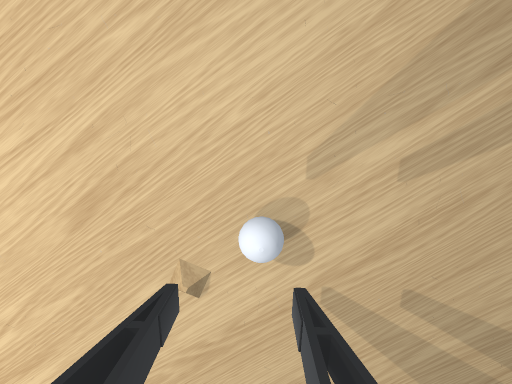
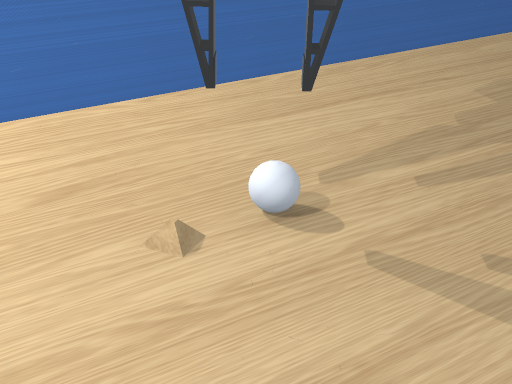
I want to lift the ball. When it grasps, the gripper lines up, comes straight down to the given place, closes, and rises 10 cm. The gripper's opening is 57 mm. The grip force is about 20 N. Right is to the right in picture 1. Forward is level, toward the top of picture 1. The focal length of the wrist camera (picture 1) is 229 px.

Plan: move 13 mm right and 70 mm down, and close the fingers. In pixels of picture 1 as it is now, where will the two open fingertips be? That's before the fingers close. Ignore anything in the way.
(225, 239) and (297, 241)

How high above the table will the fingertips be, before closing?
21 mm

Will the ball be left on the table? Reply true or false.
false

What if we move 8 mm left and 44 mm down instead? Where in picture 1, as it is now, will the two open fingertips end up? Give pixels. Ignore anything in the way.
(189, 254) and (272, 257)

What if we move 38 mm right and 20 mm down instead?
(255, 275) and (352, 278)

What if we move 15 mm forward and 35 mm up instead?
(140, 327) and (308, 333)

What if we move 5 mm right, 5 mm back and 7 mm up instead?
(184, 316) and (304, 320)

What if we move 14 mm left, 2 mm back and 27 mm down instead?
(171, 270) and (262, 273)

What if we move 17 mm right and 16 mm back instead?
(213, 325) and (324, 328)

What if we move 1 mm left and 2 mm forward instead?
(176, 294) and (290, 297)

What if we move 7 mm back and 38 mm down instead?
(199, 269) and (284, 272)
